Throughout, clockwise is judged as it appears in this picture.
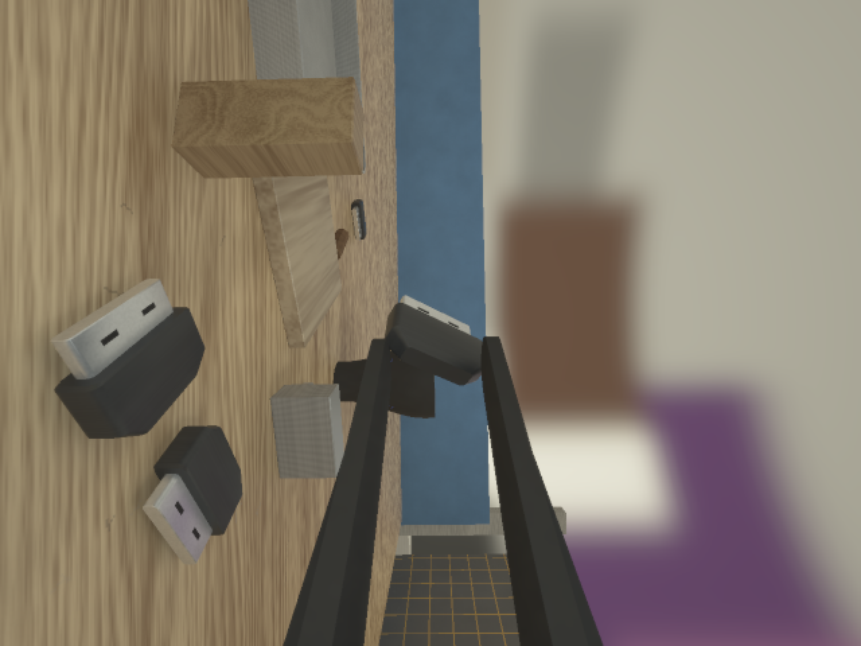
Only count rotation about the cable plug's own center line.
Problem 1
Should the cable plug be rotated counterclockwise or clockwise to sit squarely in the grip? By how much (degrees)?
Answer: 32° counterclockwise
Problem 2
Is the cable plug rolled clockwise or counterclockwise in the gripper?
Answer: Clockwise
